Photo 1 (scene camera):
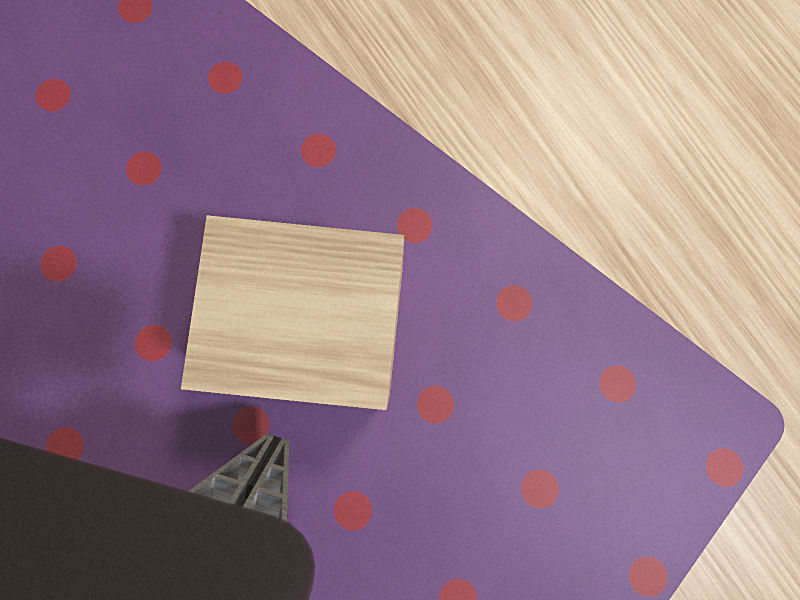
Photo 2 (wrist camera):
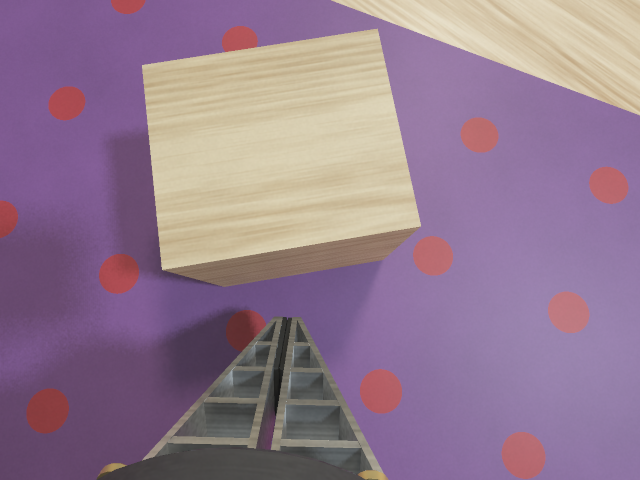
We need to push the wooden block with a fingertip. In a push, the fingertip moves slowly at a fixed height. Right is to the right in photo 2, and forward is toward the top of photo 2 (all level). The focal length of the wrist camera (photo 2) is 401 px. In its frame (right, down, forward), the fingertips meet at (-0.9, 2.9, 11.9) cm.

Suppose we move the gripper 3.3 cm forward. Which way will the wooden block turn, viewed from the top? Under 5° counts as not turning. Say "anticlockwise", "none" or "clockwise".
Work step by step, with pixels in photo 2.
The push goes from (287, 338) to (288, 228).
In photo 2, it goes mostly up.
The center of mass is at (286, 182).
The push's line passes through the center of mass.
Pushing up, through the center of mass, slides it with almost no turn.
Answer: none
